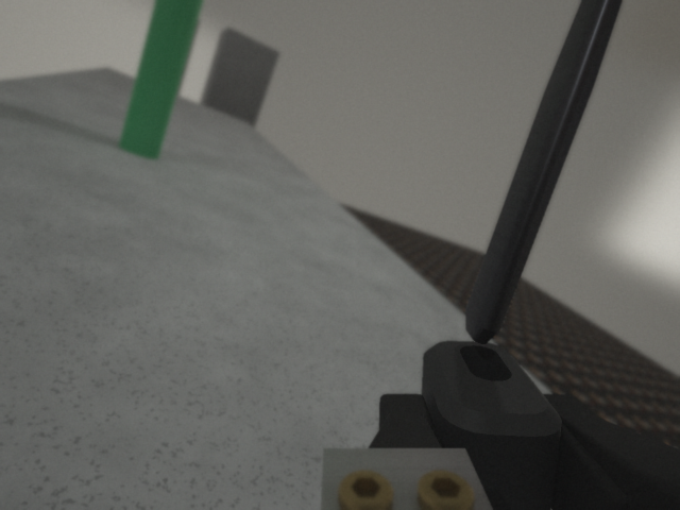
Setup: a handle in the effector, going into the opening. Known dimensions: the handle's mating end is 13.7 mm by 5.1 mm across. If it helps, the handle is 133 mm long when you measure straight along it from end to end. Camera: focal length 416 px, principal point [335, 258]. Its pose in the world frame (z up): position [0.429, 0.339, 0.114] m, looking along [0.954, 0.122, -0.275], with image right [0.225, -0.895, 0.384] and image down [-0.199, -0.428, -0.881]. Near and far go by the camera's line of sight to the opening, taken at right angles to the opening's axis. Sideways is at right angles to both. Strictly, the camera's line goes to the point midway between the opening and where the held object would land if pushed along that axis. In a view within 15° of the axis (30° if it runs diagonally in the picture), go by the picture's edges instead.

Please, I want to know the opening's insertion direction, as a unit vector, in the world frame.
[0.00, -0.39, -0.92]
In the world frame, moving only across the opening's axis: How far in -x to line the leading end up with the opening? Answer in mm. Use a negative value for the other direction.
5
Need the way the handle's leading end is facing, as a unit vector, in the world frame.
[-0.06, -0.14, -0.99]
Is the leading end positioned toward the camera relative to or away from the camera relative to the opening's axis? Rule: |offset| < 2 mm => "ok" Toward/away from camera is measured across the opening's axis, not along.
away
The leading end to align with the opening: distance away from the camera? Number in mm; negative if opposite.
-5
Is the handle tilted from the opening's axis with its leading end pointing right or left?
left
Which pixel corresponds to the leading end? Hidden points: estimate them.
[475, 336]
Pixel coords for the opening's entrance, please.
[484, 361]
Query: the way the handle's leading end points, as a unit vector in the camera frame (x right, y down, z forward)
[-0.27, 0.94, 0.20]
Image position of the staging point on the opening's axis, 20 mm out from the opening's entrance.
[491, 269]
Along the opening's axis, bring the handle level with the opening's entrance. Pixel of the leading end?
[474, 351]
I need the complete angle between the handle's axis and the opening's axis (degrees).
15.6
